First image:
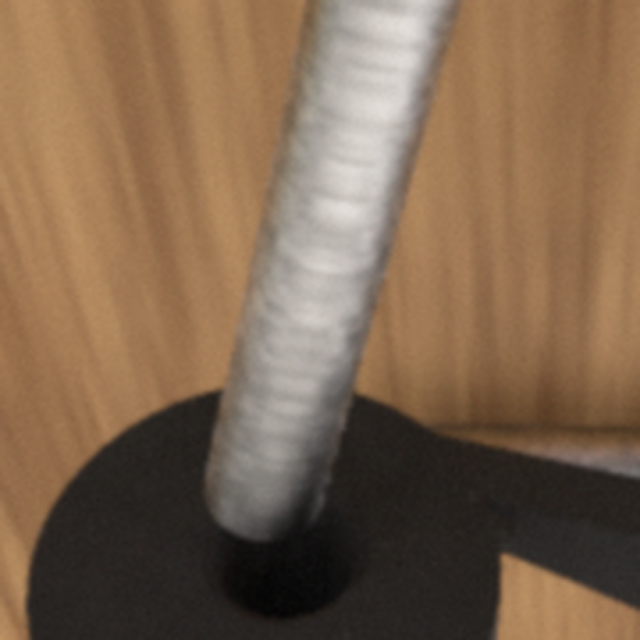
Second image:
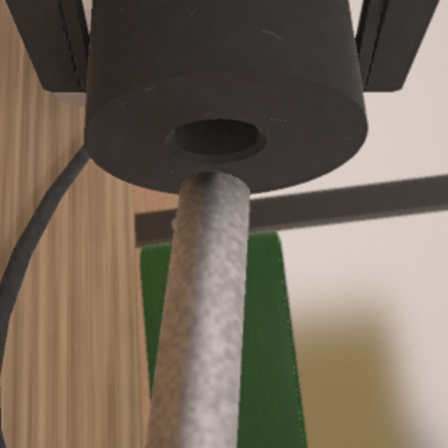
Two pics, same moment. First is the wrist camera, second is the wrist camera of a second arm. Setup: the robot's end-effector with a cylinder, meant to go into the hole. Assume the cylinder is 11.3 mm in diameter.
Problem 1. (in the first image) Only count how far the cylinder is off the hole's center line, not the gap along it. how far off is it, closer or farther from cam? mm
farther, 1.0 mm
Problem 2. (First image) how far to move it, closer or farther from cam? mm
closer, 1.0 mm
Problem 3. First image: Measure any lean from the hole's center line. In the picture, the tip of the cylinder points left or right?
left
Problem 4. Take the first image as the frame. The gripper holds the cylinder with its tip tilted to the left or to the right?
The tip is tilted to the left.
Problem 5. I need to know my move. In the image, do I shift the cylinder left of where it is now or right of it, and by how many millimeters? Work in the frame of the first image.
Right of it, 2.0 mm
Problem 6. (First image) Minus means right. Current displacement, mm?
2.0 mm
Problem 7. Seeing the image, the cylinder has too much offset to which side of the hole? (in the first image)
The left
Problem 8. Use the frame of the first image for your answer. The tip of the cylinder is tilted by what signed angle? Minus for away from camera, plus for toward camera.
+3°
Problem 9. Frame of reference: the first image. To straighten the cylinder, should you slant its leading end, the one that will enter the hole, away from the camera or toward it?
away
